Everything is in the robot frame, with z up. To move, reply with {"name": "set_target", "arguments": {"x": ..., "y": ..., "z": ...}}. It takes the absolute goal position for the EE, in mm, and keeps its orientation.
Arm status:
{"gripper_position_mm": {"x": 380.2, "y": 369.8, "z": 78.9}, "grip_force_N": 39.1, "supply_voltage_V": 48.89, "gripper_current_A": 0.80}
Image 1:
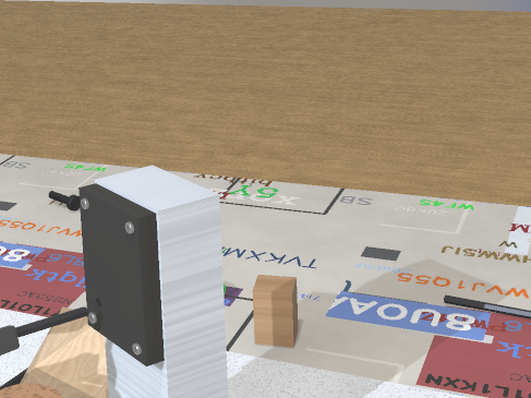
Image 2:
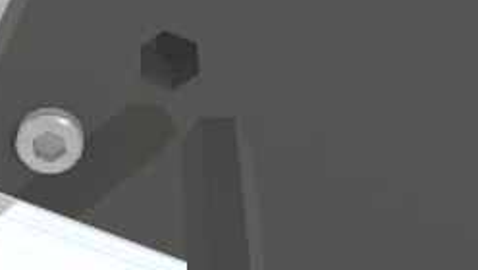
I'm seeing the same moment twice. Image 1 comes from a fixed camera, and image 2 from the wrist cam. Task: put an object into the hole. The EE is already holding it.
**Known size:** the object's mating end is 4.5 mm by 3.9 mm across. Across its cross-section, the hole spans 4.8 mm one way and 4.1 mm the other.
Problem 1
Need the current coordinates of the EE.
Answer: {"x": 380.2, "y": 369.8, "z": 78.9}
